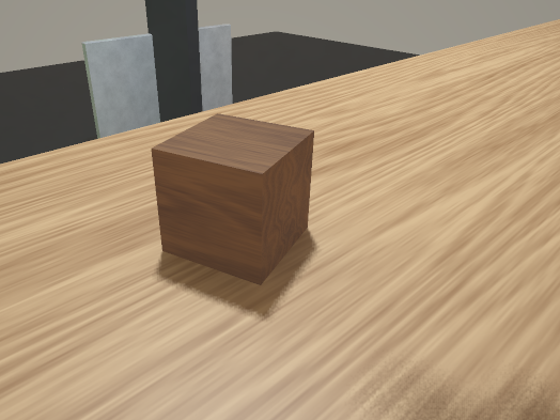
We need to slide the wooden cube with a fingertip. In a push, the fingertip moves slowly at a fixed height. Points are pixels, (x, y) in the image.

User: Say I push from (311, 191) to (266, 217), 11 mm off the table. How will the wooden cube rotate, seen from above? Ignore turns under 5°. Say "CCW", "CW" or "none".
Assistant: CW
